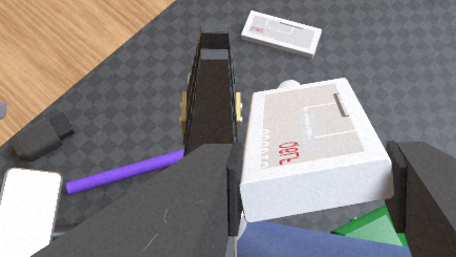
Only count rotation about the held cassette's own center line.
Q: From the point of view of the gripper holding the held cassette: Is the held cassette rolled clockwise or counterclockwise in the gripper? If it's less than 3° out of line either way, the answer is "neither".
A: counterclockwise
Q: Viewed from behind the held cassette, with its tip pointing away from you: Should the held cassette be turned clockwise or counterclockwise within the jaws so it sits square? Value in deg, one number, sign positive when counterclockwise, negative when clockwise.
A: -9
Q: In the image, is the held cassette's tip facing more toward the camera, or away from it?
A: away
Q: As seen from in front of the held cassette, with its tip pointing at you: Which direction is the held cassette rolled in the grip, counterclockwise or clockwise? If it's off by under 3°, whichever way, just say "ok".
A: clockwise
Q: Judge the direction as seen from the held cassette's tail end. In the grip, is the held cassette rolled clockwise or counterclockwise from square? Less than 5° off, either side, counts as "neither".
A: counterclockwise
